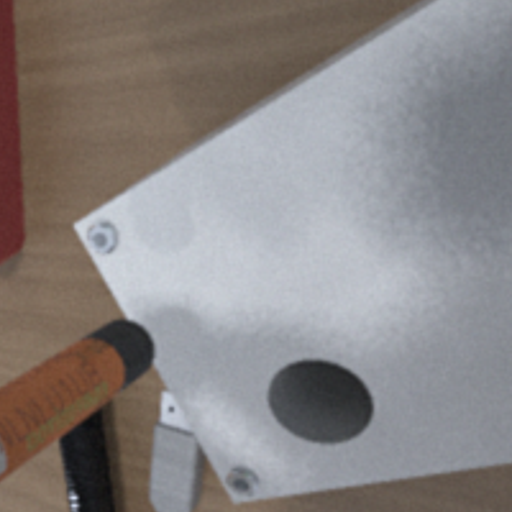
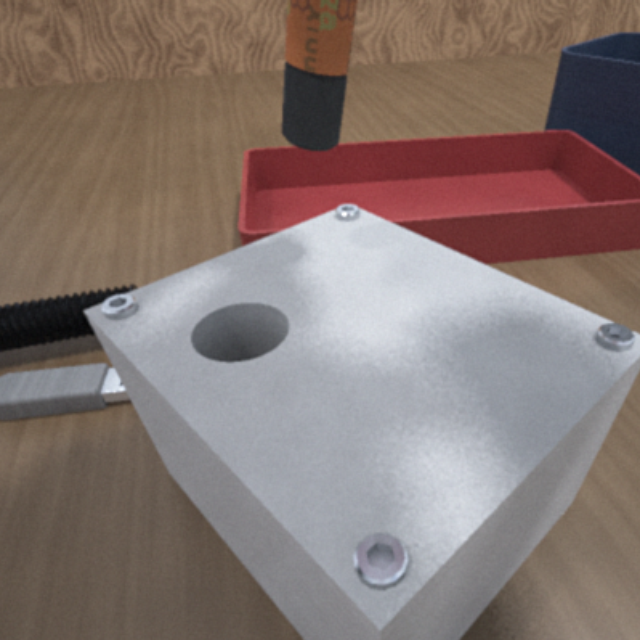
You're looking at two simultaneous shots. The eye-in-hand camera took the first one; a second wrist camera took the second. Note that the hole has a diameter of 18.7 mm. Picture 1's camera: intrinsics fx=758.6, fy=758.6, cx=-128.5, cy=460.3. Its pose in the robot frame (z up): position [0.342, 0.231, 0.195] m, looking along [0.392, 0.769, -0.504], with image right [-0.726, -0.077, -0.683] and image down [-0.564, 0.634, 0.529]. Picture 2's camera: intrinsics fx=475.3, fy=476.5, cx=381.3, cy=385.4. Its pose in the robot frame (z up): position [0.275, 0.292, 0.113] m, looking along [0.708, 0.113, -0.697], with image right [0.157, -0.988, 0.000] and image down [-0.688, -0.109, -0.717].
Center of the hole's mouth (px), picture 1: (318,402)
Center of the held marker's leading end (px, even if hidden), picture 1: (126,348)
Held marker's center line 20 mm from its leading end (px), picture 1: (74,383)
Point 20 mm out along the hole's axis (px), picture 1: (275,457)
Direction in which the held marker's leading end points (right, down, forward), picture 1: [0.65, -0.39, 0.65]
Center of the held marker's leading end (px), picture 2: (310,141)
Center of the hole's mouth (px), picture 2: (240,330)
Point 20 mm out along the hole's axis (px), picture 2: (215,233)
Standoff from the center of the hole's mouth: 25 mm
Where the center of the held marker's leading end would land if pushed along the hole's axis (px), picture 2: (321,253)
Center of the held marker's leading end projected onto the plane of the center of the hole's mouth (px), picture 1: (190,291)

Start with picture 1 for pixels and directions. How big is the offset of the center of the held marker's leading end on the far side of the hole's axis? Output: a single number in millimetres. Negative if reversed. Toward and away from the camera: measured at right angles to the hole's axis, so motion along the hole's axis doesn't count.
-2

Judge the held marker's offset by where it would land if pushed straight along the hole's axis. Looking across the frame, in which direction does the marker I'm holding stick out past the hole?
To the left.

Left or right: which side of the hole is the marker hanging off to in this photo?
left

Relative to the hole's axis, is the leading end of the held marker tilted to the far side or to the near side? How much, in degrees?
11° to the far side

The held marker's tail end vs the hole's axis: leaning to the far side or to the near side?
Near side
